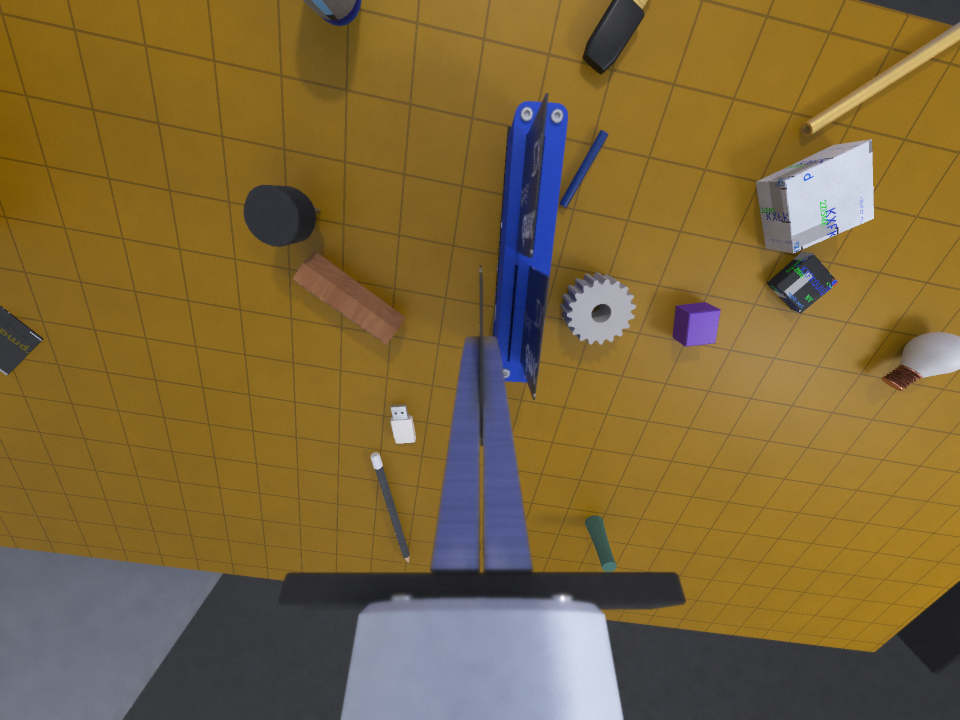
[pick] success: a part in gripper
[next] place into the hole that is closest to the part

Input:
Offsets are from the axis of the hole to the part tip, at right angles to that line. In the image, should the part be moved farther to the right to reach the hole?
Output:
Yes

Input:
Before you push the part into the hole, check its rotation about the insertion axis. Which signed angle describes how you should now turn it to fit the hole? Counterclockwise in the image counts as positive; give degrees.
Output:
-3°

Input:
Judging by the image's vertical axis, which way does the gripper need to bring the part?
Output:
Down

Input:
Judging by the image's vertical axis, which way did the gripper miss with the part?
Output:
Up
